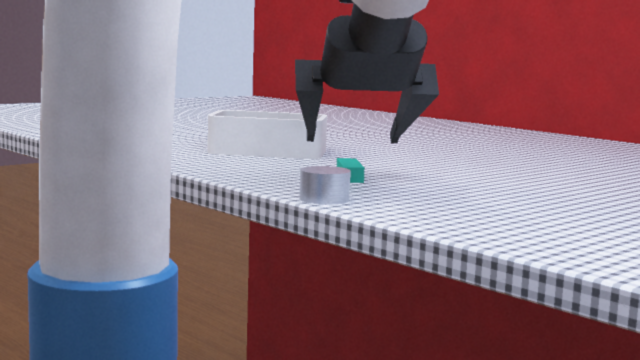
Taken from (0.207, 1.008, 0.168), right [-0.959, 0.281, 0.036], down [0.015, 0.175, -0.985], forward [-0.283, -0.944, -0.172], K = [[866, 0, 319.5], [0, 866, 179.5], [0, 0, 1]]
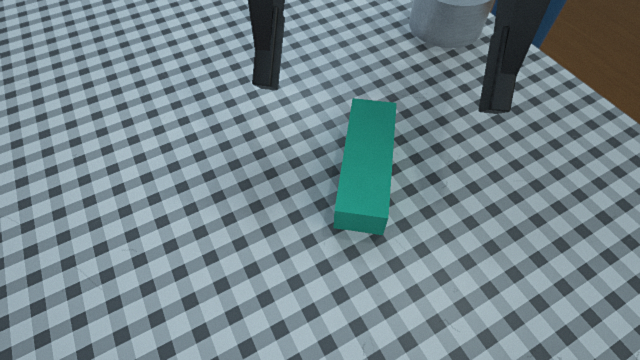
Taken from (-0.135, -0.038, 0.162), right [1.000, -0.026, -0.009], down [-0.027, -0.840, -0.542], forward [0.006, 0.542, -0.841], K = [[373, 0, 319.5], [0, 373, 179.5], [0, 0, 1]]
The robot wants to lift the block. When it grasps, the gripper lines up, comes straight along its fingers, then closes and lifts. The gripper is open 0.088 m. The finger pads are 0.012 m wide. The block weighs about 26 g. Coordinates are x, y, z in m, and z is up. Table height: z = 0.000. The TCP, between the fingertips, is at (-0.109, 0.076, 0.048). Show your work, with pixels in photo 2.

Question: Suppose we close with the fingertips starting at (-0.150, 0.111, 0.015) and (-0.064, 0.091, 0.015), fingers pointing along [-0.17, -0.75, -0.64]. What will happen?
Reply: Open fingertips: (289, 98) and (453, 121)
Their height above the table: 0.015 m
Way in: clear.
The fingers overlap it by 0.005 m from their tips.
Width at the pads: 0.023 m
Once gripped, the pads press on it head-on.
Weight: about 26 g
Center of mass: (366, 162)
The pads can hold that.
Answer: It's held firmly, and lifts cleanly.
